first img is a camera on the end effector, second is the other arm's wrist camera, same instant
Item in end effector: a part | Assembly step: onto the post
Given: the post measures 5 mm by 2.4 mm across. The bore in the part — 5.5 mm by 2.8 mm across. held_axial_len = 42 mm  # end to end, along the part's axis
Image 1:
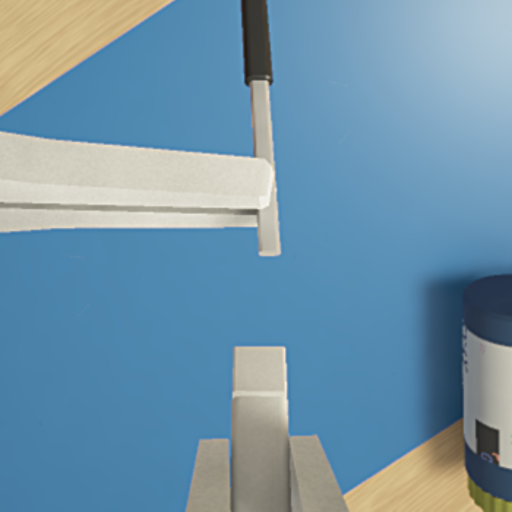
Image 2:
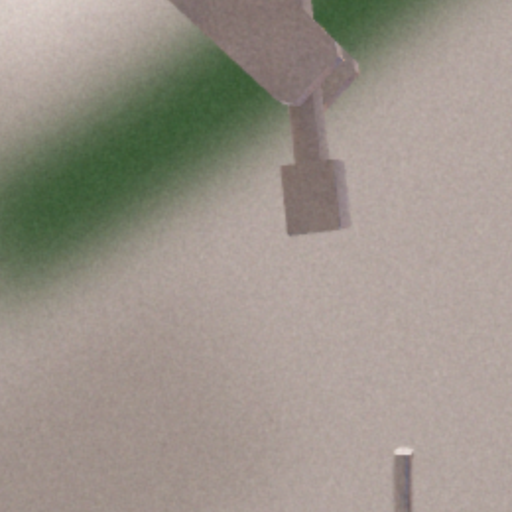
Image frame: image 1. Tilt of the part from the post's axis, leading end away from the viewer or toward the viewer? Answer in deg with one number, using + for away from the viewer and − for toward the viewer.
+8.4
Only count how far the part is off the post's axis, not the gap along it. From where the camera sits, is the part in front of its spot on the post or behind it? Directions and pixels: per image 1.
in front
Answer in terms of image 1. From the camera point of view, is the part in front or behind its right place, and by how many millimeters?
In front, 11.8 mm
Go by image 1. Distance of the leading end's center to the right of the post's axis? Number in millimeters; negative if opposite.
-3.5
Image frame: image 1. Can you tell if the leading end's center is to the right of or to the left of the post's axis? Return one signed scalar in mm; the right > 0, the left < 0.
-3.5
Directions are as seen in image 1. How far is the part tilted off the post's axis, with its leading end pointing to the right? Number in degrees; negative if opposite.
+1.8
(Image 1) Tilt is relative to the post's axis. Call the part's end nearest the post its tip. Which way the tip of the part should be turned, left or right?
It should be turned to the left.
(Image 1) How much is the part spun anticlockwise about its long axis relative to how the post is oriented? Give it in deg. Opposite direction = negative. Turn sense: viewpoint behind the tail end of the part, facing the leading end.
0.0
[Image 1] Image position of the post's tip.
[269, 253]
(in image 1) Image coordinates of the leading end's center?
[258, 355]
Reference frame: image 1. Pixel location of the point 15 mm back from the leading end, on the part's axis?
[259, 430]
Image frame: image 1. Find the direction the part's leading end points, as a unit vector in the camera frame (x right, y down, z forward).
[0.00, -0.65, 0.76]
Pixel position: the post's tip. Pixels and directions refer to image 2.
[403, 451]
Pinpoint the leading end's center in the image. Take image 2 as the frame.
[320, 231]
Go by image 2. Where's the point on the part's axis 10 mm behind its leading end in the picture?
[312, 158]
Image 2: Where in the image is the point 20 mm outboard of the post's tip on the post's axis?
[406, 299]
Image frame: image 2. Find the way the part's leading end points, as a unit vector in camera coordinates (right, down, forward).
[0.12, 0.98, -0.16]
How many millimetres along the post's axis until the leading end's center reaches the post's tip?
28.9 mm
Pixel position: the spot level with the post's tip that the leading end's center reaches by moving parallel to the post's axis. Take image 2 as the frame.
[313, 452]
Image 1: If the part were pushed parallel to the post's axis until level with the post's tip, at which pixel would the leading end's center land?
[252, 227]
